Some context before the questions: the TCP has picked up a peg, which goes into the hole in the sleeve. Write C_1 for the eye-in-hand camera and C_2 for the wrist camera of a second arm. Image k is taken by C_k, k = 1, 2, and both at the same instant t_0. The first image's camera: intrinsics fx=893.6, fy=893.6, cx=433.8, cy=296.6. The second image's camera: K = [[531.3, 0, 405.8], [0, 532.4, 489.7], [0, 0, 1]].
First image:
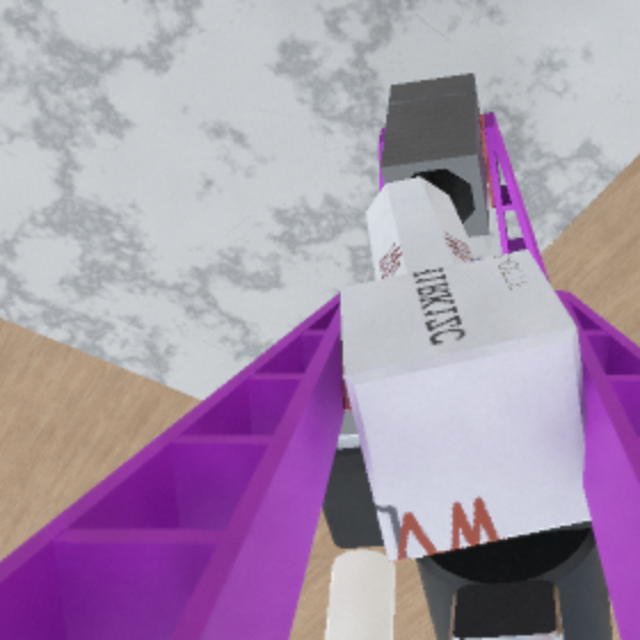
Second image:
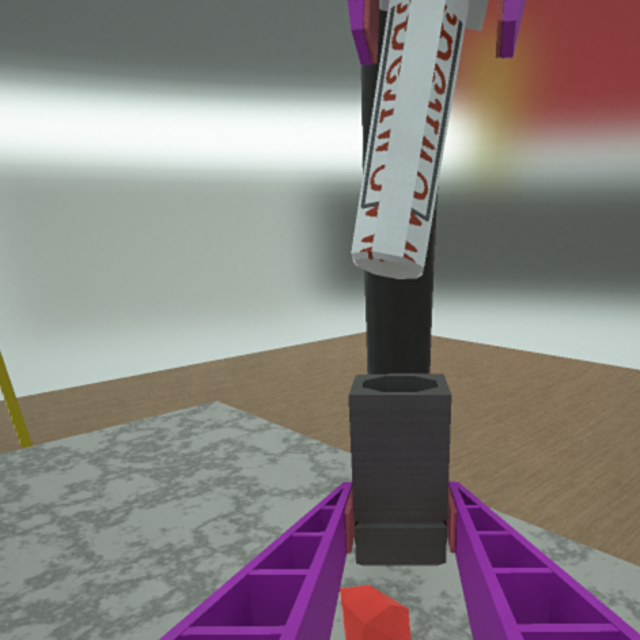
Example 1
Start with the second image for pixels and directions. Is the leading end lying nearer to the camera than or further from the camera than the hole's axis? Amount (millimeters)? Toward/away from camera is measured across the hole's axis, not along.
Further, 14.1 mm
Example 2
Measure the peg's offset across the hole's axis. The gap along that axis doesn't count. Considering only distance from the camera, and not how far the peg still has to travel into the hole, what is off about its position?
It is too far from the camera
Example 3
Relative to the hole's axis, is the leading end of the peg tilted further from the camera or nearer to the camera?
Nearer
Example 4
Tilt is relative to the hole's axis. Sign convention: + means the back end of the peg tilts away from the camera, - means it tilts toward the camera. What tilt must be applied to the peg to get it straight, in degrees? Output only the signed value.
-15
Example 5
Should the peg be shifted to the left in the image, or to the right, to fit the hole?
It should be shifted to the right.
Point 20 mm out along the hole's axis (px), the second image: (399, 302)
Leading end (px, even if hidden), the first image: (410, 218)
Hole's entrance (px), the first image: (436, 202)
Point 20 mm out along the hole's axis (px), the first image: (435, 247)
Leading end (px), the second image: (387, 269)
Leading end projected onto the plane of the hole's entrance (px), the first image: (414, 157)
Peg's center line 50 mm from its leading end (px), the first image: (435, 303)
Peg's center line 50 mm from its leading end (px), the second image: (420, 63)
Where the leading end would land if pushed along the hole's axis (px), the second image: (388, 372)
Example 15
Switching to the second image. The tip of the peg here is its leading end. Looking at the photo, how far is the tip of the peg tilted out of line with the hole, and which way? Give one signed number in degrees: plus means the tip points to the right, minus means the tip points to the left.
-10°
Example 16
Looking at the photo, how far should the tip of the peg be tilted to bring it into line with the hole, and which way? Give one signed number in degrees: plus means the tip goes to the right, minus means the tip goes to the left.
10°
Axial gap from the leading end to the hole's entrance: 27.4 mm
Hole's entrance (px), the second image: (400, 383)
